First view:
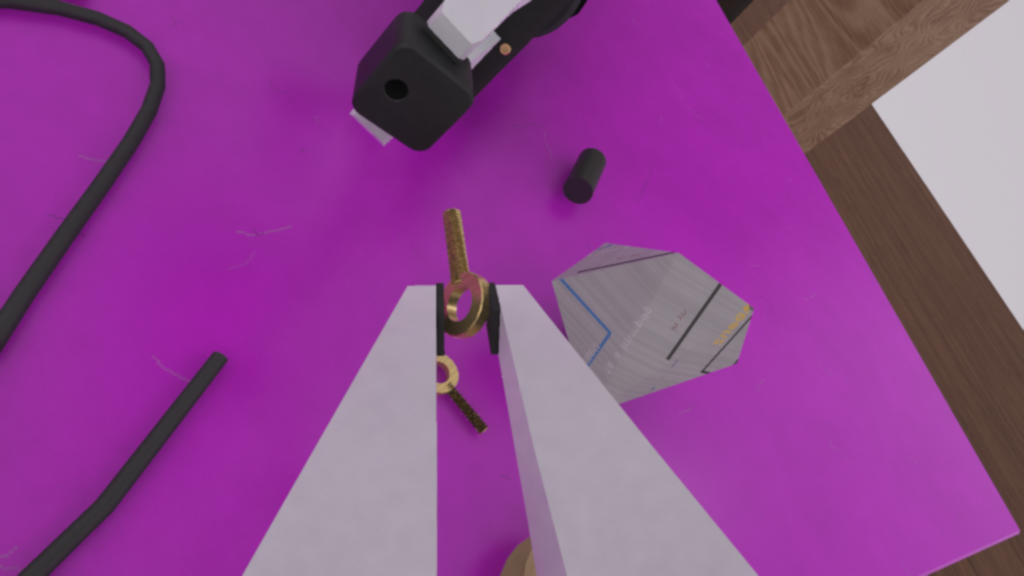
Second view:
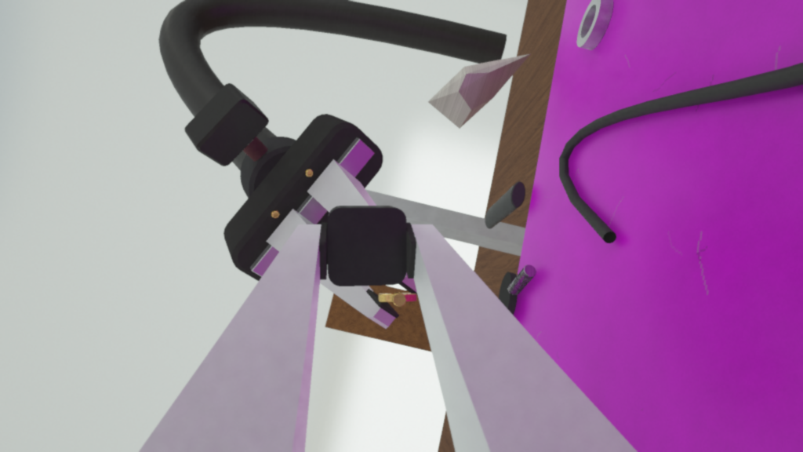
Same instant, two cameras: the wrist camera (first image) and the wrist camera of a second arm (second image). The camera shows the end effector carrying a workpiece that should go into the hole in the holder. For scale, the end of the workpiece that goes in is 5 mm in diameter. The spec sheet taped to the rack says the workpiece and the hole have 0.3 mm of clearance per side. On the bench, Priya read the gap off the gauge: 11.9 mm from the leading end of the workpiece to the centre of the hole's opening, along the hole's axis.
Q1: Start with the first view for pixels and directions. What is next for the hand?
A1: Swing the workpiece's rear end 5° left and 12° towards the camera, pivoting on its leading end. Shift the workpiece 14.3 mm left and 28.2 mm towards the camera. Then guide it straight in.
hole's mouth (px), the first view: (396, 90)
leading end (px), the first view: (451, 213)
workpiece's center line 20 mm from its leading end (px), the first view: (460, 278)
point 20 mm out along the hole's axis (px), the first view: (392, 139)
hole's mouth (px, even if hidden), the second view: (363, 225)
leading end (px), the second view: (399, 299)
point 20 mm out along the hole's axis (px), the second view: (360, 221)
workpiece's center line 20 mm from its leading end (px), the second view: (398, 297)
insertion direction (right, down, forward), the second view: [0.14, 0.08, -0.99]
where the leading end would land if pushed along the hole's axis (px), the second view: (404, 308)
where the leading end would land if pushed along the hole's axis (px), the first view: (450, 185)
